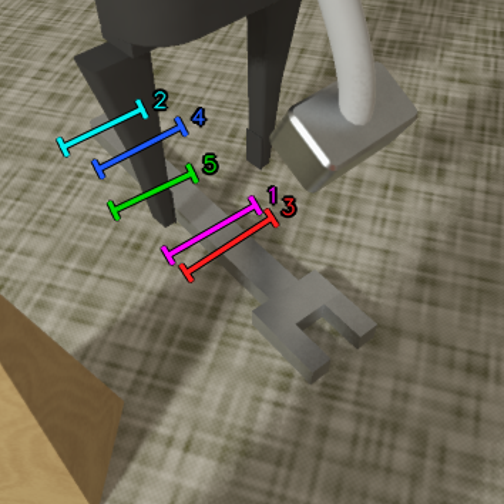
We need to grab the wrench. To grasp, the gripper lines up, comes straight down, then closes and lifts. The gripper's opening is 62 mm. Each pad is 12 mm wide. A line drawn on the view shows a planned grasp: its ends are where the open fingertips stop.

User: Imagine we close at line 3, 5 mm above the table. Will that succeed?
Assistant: Yes.
